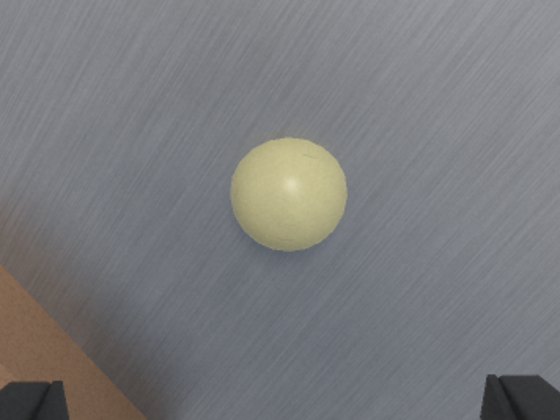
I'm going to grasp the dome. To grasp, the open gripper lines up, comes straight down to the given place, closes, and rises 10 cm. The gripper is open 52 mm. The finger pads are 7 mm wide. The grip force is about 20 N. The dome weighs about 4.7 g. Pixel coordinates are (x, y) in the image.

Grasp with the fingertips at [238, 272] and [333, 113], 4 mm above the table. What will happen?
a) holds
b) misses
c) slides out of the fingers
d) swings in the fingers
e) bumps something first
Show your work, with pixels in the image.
Way in: clear.
The fingers overlap it by 12 mm from their tips.
Width at the pads: 29 mm
Once gripped, the pads press on it about 15° from head-on.
Weight: about 4.7 g
Center of mass: [289, 202], 1 mm horizontally from the middle of where it's gripped
The pads can hold that.
Answer: a
